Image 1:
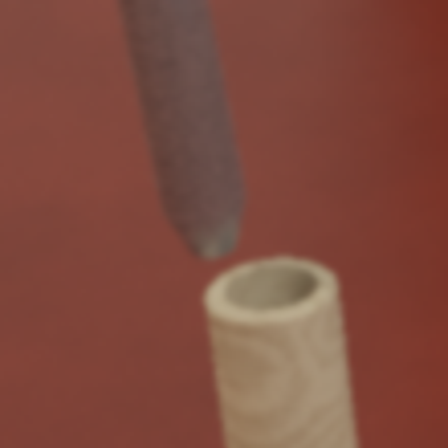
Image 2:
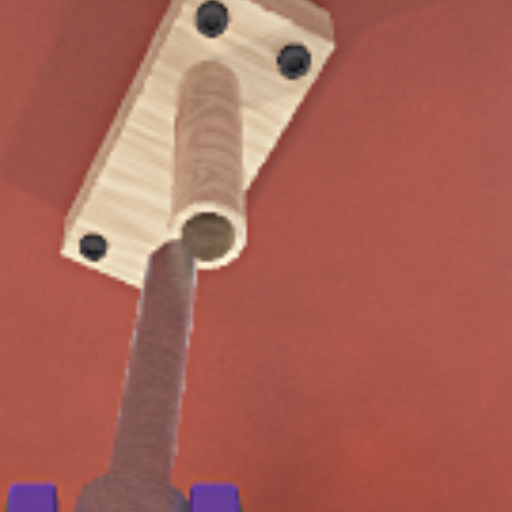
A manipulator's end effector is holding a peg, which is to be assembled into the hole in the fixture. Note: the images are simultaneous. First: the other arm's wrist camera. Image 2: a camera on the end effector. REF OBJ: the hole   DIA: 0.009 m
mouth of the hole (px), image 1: (271, 287)
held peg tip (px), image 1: (213, 247)
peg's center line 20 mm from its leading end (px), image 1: (173, 50)
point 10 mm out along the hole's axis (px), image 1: (258, 191)
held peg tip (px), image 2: (174, 251)
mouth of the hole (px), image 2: (207, 237)
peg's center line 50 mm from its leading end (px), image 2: (139, 477)
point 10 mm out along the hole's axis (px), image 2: (207, 273)
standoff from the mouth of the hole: 4.0 mm
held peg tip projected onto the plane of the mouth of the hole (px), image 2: (175, 236)
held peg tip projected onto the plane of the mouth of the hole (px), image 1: (218, 286)
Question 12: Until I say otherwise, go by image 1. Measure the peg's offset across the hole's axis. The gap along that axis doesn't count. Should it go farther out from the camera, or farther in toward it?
Farther in toward the camera, 1.7 mm.
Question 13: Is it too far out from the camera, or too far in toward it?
Too far out from the camera, 1.7 mm.
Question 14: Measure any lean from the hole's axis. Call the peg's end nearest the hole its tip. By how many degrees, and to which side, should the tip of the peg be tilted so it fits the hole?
3° to the left
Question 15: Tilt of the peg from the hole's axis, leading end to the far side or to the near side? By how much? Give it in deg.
near side, 1 deg
